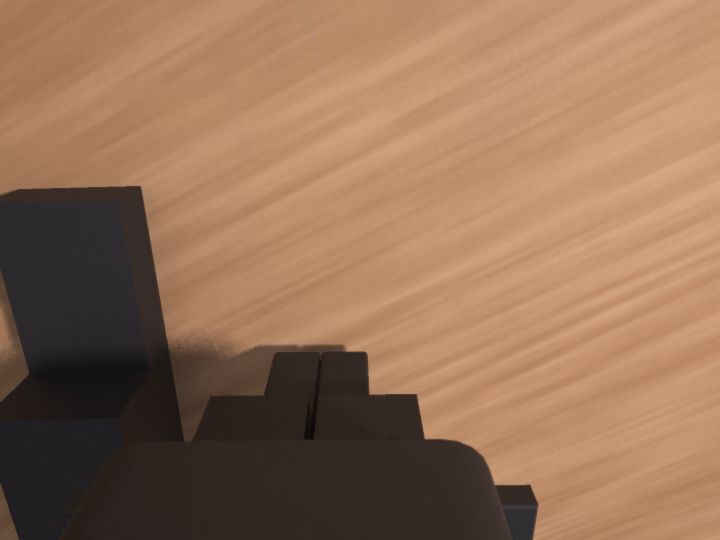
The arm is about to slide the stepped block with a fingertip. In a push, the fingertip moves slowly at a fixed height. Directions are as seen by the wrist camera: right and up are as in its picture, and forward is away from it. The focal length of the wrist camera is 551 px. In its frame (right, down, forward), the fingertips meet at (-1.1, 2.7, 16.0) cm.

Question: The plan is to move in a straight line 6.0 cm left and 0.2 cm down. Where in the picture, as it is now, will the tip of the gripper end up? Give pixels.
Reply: (113, 370)

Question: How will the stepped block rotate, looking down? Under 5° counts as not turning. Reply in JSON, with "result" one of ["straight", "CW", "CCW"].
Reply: {"result": "straight"}

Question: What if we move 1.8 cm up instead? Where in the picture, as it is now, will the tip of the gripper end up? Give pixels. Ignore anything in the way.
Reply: (321, 301)
